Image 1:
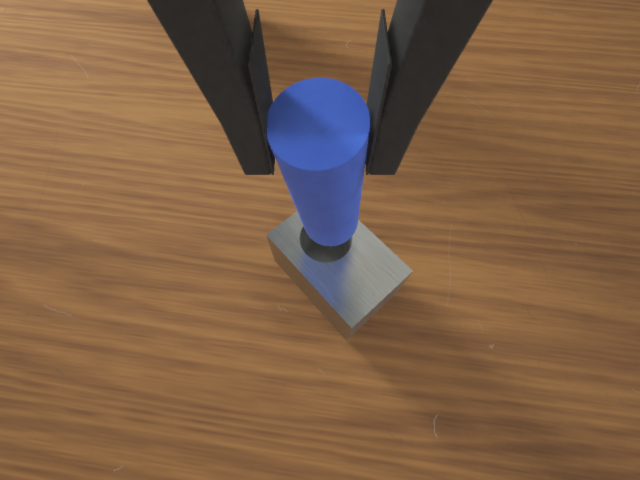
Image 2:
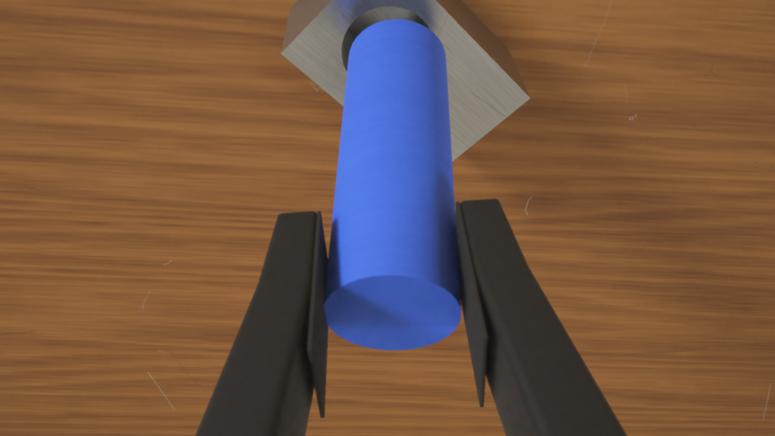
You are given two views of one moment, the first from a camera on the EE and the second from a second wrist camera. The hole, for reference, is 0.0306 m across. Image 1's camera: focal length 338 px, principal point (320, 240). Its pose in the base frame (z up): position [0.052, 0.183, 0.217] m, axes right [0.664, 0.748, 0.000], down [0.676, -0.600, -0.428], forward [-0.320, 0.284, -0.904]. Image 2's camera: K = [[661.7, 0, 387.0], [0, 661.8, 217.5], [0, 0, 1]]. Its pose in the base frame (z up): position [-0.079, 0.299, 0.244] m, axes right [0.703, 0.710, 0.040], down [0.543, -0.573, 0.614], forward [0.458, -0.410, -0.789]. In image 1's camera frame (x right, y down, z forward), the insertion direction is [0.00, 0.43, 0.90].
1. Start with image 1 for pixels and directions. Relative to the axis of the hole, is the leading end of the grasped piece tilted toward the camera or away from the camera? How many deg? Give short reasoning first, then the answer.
If it were straight, the grasped piece would be seen about 29° from end-on
It's seen about 18° from end-on
Its back end leans 29 - 18 = 11° toward the camera, so its leading end points away from the camera
Answer: Away, 11°
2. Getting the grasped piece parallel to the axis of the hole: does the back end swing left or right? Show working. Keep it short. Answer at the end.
Leading end at (330, 219)
50 mm back along its center line: (325, 181)
If it were straight, that would be at (333, 160)
The difference has a component of 7.6 px left
At about 2.48 px/mm, that's 7.6 / 2.48 = 3.1 mm
Its back end leans asin(3.1 / 50) = 4° that way, so its leading end points right
Answer: Right
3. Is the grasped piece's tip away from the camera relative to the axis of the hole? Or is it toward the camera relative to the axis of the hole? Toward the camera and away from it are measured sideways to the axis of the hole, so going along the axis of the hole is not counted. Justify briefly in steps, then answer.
Image 1: leading end at (330, 219), hole at (325, 237)
Image 2: leading end at (397, 62), hole at (388, 52)
Let g be the gap along the axis, d the offset away from image 1's camera, and s the offset to the right in image 1
s ≈ 2.1 mm
In image 1 it looks 10.0 mm out along the axis: 0.43 g + 0.9 d - 0.01 s = 10.0
In image 2 it looks 3.1 mm out along the axis: 0.41 g - 0.91 d + 0.08 s = 3.1
Solving: g = 15.5 mm, d = 3.7 mm
Answer: Away
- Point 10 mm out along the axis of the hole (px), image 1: (326, 230)
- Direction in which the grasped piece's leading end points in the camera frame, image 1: [0.07, 0.25, 0.97]
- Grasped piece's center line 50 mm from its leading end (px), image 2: (394, 180)
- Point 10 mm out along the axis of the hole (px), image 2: (389, 65)
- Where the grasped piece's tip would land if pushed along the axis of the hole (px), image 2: (394, 41)
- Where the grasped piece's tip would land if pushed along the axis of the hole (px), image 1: (329, 232)
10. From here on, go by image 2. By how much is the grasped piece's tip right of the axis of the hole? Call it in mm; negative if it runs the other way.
2.4
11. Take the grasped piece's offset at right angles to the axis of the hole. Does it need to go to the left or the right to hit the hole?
left
